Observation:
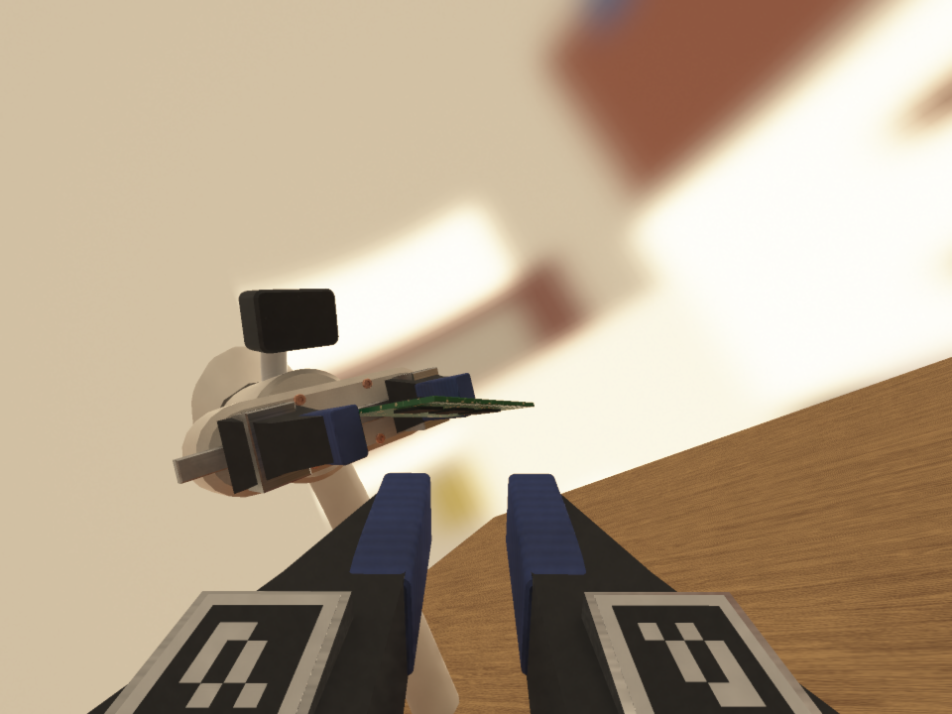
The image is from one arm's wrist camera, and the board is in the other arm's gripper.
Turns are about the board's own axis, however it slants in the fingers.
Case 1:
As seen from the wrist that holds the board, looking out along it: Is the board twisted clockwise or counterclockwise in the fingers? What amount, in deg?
16° counterclockwise
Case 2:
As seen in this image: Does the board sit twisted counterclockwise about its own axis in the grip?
no
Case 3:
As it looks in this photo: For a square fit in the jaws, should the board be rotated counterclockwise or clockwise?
counterclockwise
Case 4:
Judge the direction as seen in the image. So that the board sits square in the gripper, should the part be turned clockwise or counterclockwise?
counterclockwise
